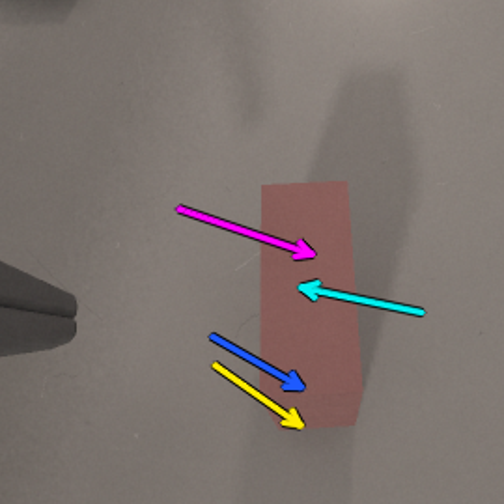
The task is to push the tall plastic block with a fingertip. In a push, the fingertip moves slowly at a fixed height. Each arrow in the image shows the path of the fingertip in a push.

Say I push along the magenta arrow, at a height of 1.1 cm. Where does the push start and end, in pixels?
From (179, 209) to (311, 254)

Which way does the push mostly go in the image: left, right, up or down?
right

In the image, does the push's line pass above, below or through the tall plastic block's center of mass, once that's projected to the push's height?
Above it

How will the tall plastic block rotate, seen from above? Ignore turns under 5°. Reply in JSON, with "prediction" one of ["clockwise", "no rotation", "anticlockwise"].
{"prediction": "clockwise"}
